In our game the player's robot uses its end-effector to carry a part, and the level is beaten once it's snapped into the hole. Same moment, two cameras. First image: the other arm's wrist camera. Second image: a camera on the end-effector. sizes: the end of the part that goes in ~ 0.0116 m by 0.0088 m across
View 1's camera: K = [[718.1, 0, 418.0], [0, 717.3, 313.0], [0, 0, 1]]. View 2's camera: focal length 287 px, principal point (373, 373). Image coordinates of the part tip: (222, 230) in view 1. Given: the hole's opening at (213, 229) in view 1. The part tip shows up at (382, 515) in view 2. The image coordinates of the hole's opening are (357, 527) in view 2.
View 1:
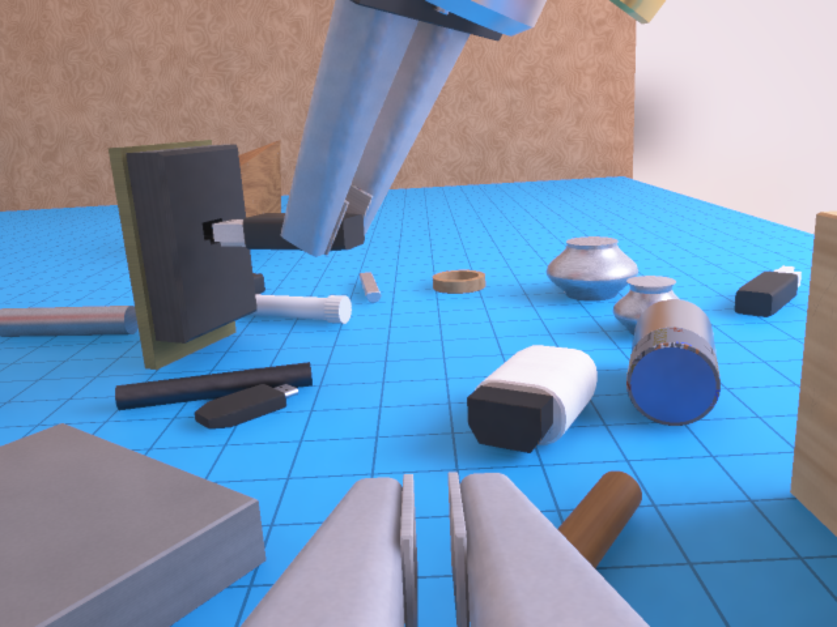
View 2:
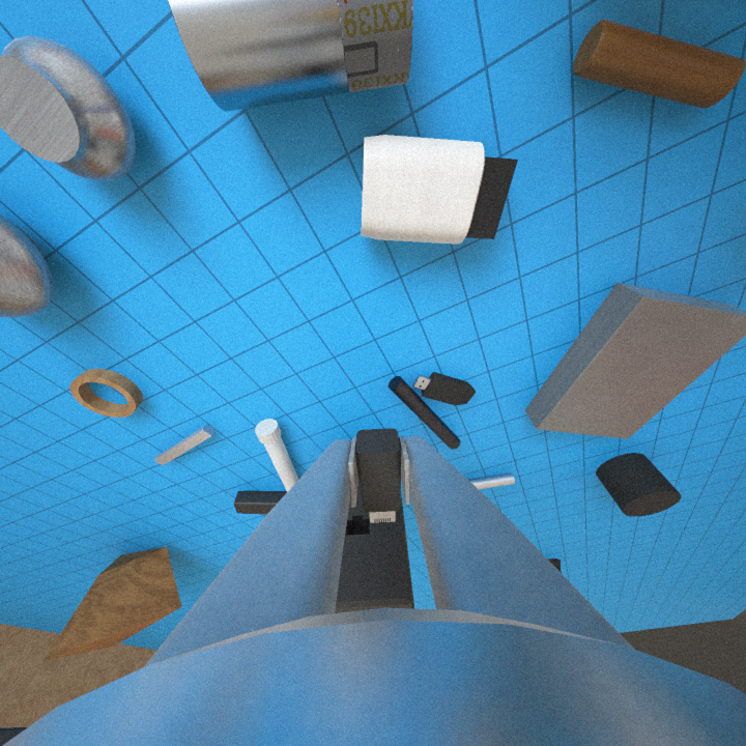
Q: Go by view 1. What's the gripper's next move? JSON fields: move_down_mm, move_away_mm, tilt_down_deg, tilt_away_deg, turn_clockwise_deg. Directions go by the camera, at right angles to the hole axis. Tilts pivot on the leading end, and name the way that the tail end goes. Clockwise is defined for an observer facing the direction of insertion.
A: {"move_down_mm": -0.4, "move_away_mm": 13.2, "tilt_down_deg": 0, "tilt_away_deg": -1, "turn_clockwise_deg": -1}
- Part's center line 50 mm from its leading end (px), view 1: (339, 231)
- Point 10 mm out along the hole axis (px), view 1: (233, 229)
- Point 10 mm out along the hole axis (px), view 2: (356, 517)
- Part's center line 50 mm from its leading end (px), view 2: (378, 451)
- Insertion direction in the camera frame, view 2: [0.04, 0.78, 0.62]
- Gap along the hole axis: 15.2 mm
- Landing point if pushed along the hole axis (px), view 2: (383, 529)
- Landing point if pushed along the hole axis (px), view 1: (190, 230)
